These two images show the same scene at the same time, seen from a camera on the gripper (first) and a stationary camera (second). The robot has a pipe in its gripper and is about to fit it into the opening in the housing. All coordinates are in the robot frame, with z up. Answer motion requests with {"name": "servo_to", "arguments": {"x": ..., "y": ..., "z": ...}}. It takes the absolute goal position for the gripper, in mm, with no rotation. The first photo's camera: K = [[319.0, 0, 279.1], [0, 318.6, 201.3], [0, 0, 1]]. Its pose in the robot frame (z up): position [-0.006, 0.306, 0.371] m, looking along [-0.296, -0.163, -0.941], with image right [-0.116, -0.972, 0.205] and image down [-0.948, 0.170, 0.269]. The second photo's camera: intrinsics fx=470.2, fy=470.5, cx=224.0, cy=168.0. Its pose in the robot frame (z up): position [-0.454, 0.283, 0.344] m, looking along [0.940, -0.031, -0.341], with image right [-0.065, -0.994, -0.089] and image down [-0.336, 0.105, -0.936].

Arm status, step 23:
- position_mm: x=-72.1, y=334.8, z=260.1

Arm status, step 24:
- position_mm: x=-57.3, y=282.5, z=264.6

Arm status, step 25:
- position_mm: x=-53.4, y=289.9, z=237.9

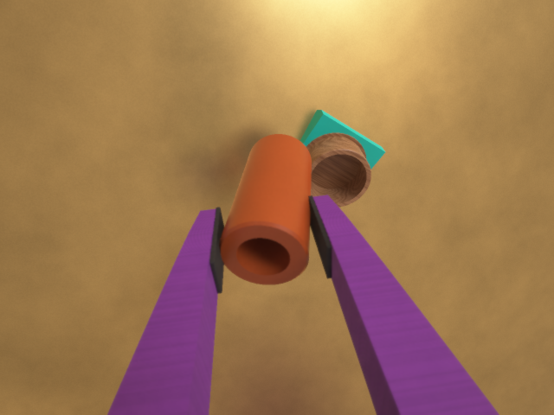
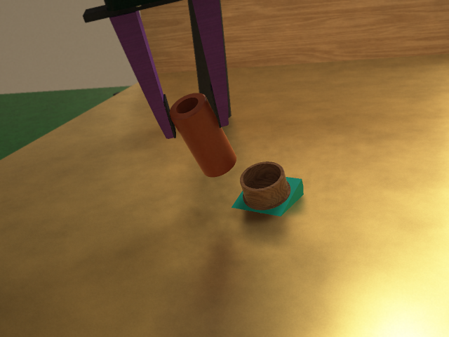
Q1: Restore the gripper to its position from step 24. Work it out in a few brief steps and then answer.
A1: Now at x=-53.4, y=289.9, z=237.9
Move by x=-3.9, y=-7.4, z=26.7
x: -53.4 - 3.9 = -57.3
y: 289.9 - 7.4 = 282.5
z: 237.9 + 26.7 = 264.6
Answer: {"name": "servo_to", "arguments": {"x": -57.3, "y": 282.5, "z": 264.6}}
